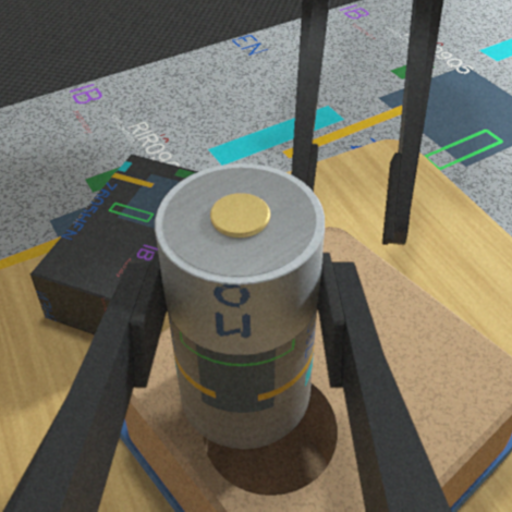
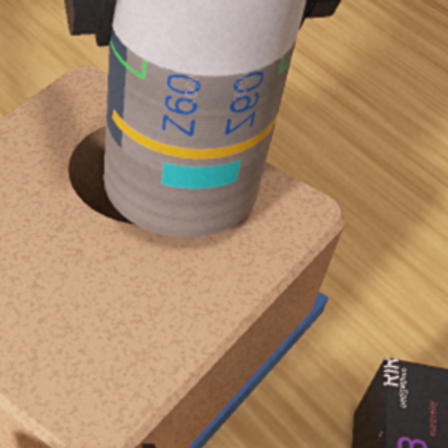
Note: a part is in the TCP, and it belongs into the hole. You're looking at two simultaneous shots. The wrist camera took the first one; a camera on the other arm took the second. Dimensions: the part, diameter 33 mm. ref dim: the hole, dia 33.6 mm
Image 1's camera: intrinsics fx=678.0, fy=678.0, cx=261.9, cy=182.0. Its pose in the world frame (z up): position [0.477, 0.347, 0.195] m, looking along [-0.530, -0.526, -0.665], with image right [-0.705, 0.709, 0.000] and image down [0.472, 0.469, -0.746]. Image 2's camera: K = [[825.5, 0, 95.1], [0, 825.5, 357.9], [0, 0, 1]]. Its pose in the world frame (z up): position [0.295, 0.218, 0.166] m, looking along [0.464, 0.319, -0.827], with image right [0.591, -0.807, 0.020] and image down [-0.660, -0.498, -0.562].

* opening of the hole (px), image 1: [270, 427]
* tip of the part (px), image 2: [181, 181]
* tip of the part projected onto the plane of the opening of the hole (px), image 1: [245, 395]
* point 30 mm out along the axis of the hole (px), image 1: [271, 358]

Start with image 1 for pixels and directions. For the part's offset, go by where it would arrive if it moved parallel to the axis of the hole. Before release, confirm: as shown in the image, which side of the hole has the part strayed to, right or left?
Left

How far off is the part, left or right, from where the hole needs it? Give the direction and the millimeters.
6.2 mm left
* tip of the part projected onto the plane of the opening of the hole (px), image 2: [179, 195]
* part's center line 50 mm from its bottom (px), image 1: [241, 255]

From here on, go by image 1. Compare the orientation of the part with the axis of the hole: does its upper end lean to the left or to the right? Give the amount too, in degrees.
0°
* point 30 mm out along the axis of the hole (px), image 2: [153, 53]
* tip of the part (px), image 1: [245, 387]
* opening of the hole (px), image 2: [143, 170]
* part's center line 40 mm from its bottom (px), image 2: [205, 11]

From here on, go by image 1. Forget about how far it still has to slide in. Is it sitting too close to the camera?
No

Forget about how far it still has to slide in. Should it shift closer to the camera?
Yes
